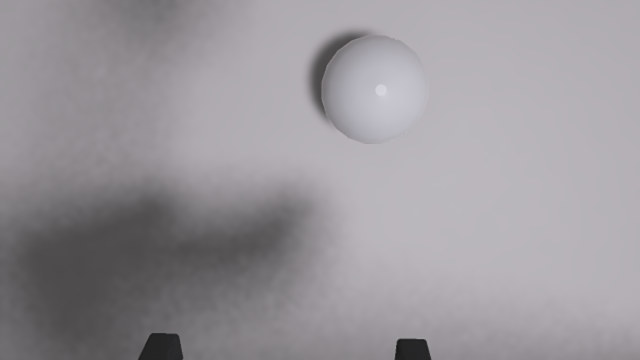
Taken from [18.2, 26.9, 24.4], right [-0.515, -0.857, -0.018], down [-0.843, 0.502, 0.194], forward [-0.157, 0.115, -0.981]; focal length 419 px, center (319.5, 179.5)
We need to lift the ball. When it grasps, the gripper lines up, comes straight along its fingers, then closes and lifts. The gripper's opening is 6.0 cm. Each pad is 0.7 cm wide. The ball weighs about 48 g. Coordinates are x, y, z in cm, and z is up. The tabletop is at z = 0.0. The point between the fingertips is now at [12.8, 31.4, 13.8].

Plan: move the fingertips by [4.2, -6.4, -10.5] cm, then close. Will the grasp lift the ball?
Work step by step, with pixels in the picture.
Open fingertips: [313, 97] and [435, 98]
Their height above the table: 3.3 cm
Way in: clear.
The fingers overlap it by 2.0 cm from their tips.
Width at the pads: 5.0 cm
Once gripped, the pads press on it about 10° from head-on.
Weight: about 48 g
Center of mass: [374, 90]
The pads can hold that.
Answer: Yes.
